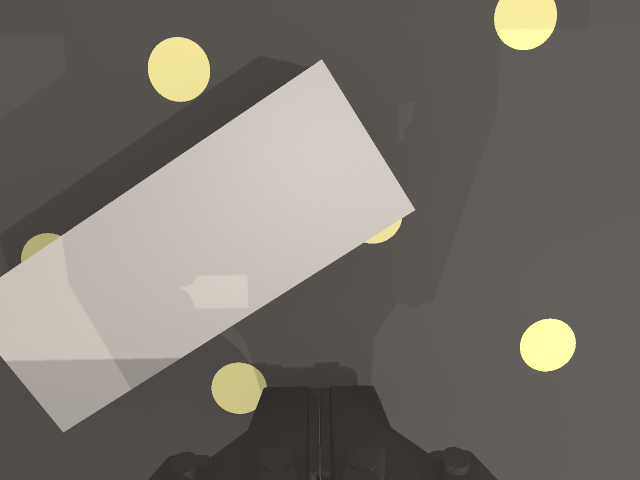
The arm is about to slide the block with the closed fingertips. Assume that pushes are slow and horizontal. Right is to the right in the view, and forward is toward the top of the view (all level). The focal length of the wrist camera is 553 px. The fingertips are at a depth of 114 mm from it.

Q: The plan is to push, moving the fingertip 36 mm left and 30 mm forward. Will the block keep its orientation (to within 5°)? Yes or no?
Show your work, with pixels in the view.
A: The push goes from (319, 416) to (134, 278).
In the view, it goes mostly left.
The center of mass is at (194, 247). Projected to the push's height, it's at (197, 244).
The push's line passes below the center of mass.
Pushing left, below the center of mass, turns it clockwise.
Answer: No

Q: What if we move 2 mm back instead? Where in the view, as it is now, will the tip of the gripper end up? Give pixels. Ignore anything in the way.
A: (319, 426)
